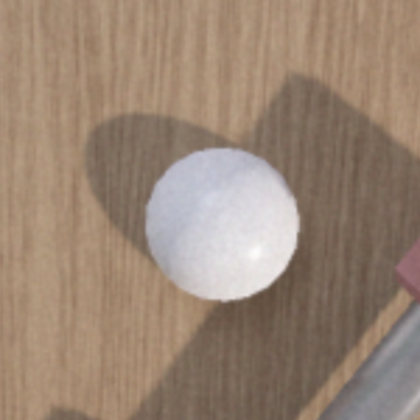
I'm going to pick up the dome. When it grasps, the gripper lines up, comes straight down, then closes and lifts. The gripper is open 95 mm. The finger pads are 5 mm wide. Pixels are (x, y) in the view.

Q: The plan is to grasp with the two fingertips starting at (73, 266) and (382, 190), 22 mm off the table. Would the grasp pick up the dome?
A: No.
